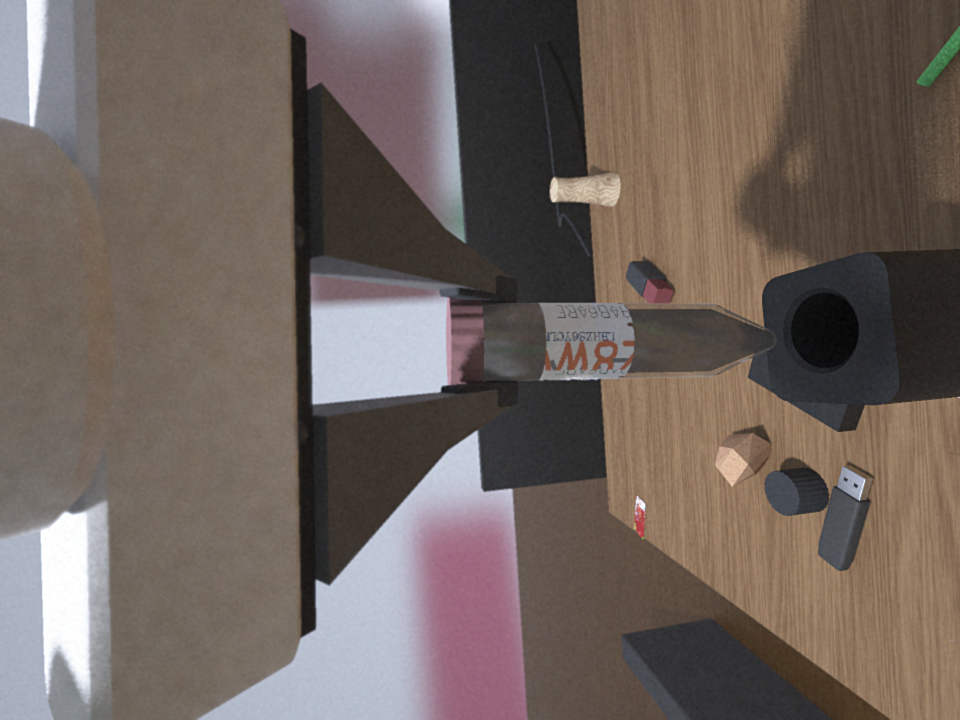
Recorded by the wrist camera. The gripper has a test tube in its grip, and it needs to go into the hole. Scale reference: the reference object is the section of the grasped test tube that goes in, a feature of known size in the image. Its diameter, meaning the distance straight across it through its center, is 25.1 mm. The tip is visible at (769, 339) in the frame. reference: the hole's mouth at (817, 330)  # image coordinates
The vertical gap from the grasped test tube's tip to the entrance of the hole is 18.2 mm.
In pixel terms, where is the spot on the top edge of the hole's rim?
(815, 293)

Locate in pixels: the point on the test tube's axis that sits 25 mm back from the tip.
(702, 340)

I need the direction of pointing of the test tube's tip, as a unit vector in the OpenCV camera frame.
[0.99, -0.01, 0.12]

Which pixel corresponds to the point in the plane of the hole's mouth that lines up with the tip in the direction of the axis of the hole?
(815, 336)

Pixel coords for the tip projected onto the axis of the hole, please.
(772, 333)

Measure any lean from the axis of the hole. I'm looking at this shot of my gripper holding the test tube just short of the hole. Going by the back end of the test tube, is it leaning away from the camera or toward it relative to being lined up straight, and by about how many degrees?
Away from the camera, 3°

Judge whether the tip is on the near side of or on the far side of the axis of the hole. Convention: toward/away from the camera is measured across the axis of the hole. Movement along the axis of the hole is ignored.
Far side

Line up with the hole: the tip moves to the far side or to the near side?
Near side

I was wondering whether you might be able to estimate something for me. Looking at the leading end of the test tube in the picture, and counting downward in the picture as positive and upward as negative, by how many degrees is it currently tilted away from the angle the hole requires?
+3°
